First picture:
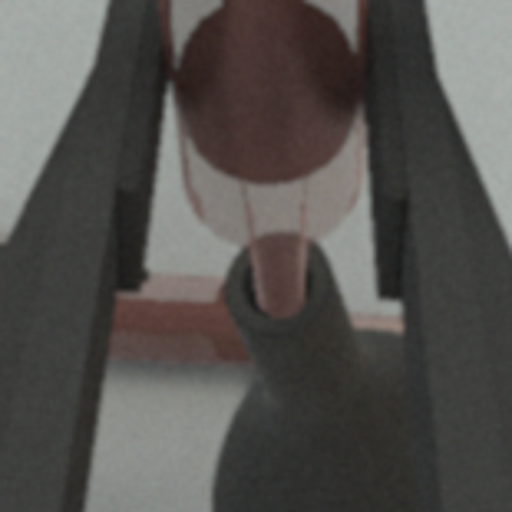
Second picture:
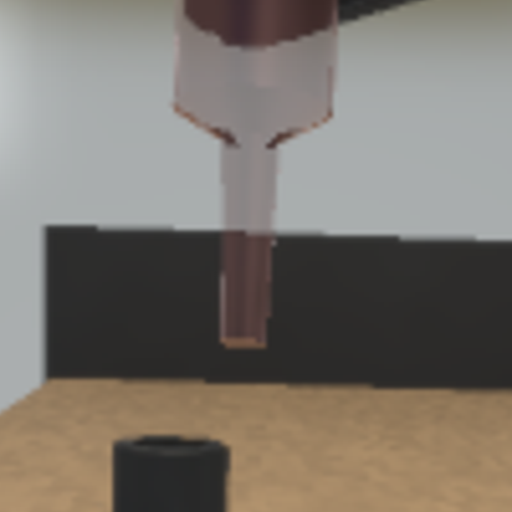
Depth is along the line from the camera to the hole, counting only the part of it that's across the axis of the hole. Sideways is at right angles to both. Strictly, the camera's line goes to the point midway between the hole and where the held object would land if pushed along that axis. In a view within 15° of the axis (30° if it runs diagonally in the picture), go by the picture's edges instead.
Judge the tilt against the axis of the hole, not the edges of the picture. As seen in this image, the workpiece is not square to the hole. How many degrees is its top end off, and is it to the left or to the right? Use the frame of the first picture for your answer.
9 degrees, to the right
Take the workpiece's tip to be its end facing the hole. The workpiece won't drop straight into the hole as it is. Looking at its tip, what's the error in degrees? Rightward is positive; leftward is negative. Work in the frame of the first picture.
-9°
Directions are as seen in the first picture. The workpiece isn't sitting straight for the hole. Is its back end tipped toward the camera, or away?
Toward
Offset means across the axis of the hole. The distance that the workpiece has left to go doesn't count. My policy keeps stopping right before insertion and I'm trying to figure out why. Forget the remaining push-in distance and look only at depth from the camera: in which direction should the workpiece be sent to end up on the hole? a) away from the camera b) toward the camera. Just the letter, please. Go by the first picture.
a
